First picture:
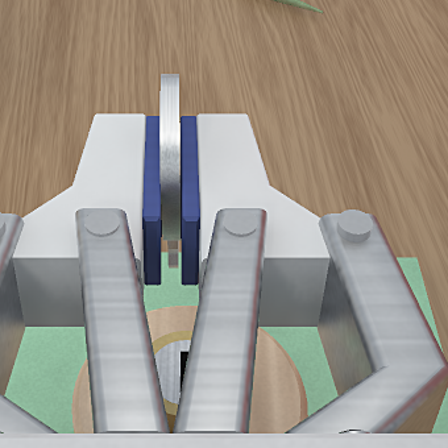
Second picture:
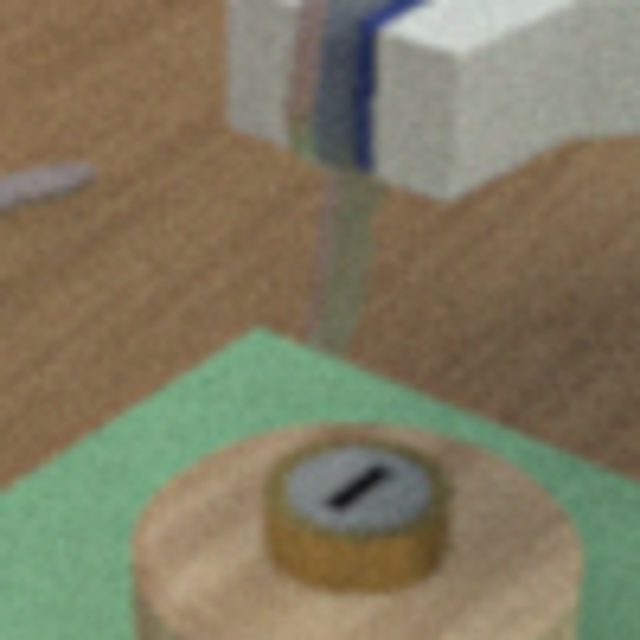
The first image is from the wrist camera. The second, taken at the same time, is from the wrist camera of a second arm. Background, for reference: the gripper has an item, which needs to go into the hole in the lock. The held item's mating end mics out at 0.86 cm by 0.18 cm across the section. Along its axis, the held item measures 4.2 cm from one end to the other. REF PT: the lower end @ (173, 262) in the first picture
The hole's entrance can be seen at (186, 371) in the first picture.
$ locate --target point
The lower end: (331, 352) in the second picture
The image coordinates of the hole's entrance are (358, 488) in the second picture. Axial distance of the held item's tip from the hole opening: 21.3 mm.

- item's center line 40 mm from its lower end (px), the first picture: (170, 119)
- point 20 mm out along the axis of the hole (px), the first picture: (188, 304)
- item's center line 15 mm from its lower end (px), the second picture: (353, 204)
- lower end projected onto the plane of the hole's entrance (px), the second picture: (328, 537)
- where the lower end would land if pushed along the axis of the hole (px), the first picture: (173, 333)
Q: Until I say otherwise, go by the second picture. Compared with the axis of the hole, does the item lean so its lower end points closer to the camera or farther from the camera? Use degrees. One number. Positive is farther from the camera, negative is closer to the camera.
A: -8
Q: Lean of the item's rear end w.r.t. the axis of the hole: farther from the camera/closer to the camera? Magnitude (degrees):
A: farther, 8 degrees
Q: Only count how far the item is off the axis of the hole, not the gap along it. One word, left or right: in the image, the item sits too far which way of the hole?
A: left
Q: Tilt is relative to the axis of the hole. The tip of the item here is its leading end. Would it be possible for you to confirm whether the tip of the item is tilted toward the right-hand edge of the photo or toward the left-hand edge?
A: It is tilted toward the left-hand edge.
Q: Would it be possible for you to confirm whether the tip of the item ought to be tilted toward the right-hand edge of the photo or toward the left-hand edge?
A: It ought to be tilted toward the right-hand edge.
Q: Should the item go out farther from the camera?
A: Yes
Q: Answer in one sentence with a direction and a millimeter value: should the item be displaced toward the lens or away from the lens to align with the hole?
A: It should be displaced 8.7 mm away from the lens.
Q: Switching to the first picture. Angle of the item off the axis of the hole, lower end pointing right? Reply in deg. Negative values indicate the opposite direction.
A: 1
